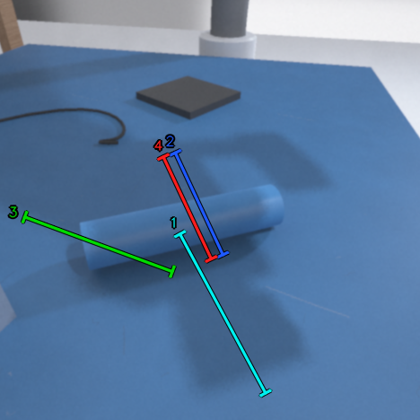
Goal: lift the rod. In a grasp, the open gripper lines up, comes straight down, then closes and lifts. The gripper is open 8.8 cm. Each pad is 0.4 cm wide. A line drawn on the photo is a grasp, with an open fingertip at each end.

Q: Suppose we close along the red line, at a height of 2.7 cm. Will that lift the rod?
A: No
